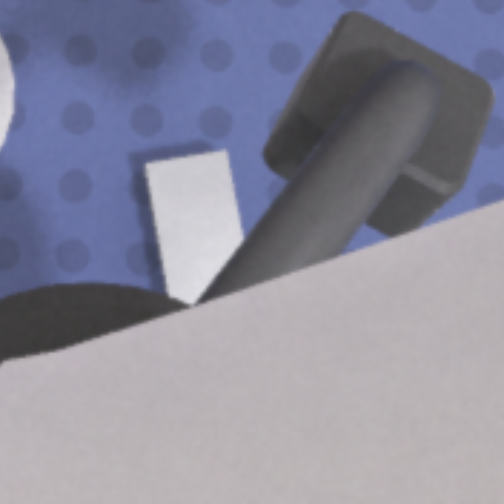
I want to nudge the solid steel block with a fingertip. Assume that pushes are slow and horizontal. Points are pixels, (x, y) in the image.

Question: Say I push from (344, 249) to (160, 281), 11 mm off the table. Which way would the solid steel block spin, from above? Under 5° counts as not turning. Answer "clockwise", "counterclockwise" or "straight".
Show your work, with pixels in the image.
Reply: In the image, it goes mostly left.
The center of mass is at (198, 236).
The push's line passes below the center of mass.
Pushing left, below the center of mass, turns it clockwise.
Answer: clockwise
